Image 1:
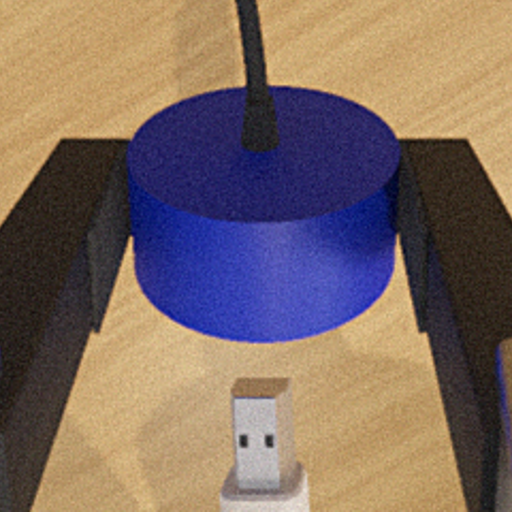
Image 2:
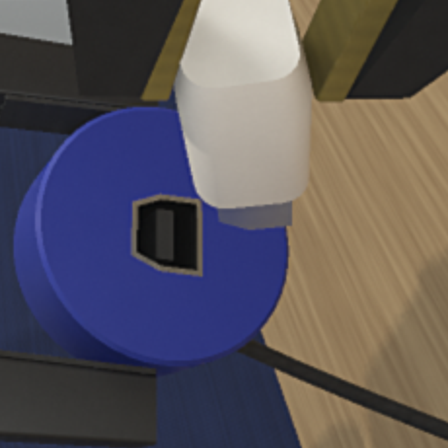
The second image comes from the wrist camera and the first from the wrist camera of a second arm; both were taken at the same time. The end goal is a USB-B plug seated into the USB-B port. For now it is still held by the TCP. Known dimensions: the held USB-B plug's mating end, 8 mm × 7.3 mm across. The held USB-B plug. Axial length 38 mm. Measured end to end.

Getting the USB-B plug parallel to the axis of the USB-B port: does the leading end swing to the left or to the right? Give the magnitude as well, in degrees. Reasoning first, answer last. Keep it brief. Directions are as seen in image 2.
Leading end at x=249, y=194
30 mm back along its center line: x=238, y=75
If it were straight, that would be at x=387, y=104
The difference has a component of 130.3 px to the left
At about 11.37 px/mm, that's 130.3 / 11.37 = 11.5 mm
Its tail end leans asin(11.5 / 30) = 23° that way, so its leading end points to the right
Answer: left, 23 degrees
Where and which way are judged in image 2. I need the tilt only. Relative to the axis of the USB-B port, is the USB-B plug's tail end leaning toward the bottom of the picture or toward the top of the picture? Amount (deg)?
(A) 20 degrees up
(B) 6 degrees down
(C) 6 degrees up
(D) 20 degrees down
C
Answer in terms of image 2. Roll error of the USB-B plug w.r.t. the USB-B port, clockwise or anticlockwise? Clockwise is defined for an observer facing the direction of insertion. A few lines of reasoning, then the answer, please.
Across its leading end, its midline runs from x=215, y=197 to x=284, y=190
Matched to the USB-B port, that would run from x=215, y=193 to x=285, y=194
So it's rolled about 7° anticlockwise
Answer: anticlockwise
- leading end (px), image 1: x=259, y=386
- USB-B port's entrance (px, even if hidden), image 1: x=261, y=252
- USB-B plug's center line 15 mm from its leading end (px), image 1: x=265, y=499
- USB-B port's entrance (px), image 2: x=167, y=232
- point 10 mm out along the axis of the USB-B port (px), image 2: x=193, y=214
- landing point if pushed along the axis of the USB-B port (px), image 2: x=180, y=239
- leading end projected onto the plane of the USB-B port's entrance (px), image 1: x=257, y=243
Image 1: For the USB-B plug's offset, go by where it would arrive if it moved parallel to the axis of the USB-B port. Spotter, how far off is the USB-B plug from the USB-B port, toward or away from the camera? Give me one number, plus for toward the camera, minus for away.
-1.8 mm
